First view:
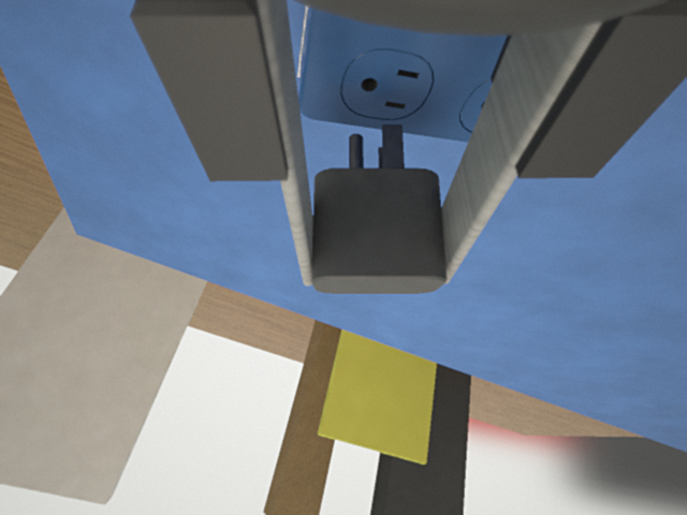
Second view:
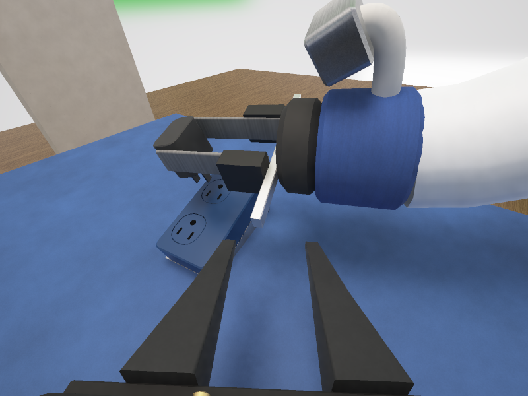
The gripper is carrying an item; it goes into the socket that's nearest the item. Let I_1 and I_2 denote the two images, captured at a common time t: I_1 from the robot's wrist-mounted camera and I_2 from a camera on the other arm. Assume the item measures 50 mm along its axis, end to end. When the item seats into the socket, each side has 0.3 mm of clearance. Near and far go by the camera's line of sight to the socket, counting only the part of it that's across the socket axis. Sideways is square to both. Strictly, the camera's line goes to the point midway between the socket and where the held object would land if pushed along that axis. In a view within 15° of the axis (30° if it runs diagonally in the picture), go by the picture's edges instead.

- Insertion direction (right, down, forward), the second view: [0.16, 0.63, 0.76]
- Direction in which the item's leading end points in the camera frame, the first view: [0.00, -0.96, 0.29]
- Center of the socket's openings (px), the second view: (217, 190)
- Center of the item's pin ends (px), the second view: (206, 176)
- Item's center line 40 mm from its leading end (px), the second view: (180, 140)
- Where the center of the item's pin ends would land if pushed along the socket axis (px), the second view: (212, 186)
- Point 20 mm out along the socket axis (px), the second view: (209, 176)
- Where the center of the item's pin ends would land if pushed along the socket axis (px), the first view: (371, 105)
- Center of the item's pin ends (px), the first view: (373, 136)
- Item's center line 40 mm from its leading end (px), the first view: (376, 254)
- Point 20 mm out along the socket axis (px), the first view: (391, 133)
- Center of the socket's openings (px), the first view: (386, 87)

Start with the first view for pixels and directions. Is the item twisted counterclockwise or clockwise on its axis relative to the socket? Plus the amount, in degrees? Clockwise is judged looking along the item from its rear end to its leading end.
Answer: Counterclockwise, 11.6°

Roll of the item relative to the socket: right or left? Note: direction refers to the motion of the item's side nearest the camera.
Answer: Left

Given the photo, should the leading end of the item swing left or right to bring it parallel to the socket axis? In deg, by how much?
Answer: Left, 2.5°

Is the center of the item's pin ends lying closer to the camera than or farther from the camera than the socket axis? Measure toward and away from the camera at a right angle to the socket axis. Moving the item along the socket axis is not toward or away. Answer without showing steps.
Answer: Farther

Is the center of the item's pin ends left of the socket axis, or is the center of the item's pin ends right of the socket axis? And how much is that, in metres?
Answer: Left, 0.0054 m

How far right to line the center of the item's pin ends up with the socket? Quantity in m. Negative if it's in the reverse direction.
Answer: 0.0054

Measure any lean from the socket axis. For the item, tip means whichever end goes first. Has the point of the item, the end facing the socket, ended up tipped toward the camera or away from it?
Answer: Toward the camera
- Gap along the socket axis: 0.0143 m

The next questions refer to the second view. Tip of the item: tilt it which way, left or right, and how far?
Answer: 7.0° to the left

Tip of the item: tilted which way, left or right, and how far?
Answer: 7.0° to the right
